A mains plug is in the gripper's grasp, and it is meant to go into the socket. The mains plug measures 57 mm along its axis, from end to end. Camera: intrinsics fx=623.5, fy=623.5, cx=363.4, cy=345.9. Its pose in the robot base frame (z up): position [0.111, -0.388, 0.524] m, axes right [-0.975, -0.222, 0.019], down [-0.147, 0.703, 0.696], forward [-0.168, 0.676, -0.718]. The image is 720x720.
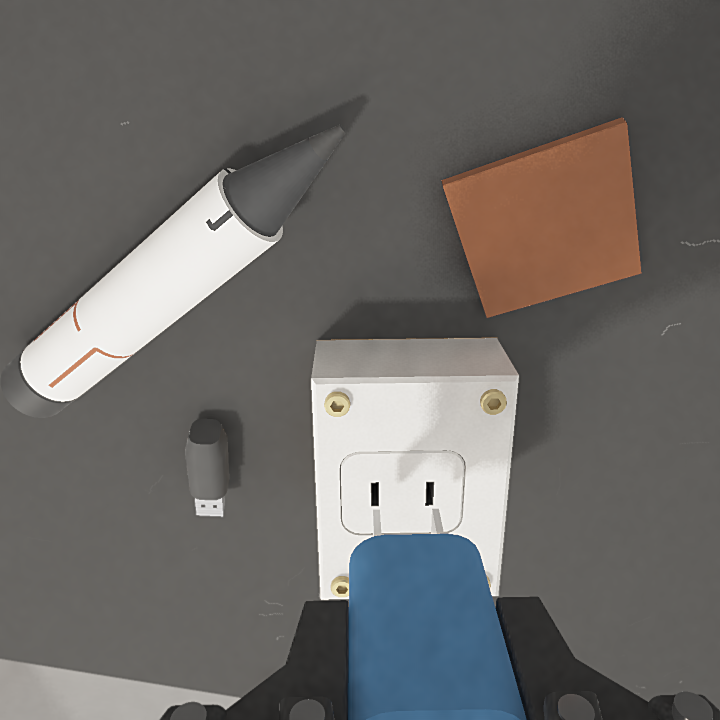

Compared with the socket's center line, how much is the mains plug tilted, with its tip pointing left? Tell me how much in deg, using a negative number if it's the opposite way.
0
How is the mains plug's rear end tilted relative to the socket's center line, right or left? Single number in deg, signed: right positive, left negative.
0
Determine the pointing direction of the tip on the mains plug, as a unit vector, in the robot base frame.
[-0.08, 0.37, -0.93]
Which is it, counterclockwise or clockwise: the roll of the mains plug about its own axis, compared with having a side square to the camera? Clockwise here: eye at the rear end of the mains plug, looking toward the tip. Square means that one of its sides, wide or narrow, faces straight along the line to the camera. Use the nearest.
clockwise
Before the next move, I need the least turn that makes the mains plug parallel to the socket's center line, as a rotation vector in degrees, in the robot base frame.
[0, 0, 0]
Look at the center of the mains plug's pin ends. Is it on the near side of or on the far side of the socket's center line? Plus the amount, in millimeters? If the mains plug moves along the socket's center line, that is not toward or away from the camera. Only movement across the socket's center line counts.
0.0 mm
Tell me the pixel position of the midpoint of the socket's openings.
[402, 494]
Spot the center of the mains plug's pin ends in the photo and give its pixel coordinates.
[405, 520]
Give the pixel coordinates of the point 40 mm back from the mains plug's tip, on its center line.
[425, 680]
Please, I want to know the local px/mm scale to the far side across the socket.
3.6
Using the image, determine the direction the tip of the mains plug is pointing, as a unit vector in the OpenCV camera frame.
[-0.02, -0.37, 0.93]
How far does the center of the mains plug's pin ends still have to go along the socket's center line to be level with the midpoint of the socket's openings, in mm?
9.5 mm
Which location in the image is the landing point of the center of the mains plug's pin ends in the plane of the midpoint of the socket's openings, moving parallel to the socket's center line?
[402, 493]
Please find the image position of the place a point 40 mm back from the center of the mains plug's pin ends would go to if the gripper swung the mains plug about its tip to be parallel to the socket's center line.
[425, 680]
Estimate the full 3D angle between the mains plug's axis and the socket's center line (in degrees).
0°
